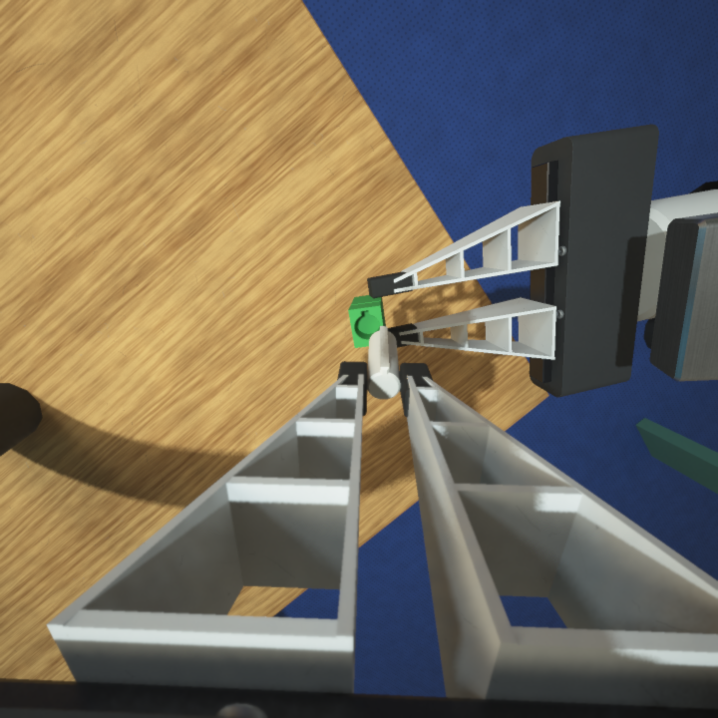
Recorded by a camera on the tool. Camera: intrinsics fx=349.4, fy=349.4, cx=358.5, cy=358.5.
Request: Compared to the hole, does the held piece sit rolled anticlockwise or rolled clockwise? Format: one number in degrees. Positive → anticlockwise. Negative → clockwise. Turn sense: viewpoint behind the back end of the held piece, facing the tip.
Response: -11
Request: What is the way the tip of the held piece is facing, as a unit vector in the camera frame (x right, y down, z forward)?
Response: [0.05, -0.50, 0.87]
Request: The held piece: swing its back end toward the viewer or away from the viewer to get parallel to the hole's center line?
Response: toward
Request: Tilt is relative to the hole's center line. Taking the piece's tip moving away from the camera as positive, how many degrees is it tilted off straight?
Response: -9°
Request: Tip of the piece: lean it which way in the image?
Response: Right
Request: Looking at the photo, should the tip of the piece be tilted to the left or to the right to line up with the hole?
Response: To the right.
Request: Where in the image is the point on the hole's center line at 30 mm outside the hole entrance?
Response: (362, 347)
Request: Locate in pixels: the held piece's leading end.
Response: (382, 341)
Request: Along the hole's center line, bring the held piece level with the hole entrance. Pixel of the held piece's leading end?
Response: (383, 332)
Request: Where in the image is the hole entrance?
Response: (367, 327)
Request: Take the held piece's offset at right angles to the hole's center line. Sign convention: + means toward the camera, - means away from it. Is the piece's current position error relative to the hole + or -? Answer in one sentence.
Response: The error is -.
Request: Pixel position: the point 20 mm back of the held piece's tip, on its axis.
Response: (383, 365)
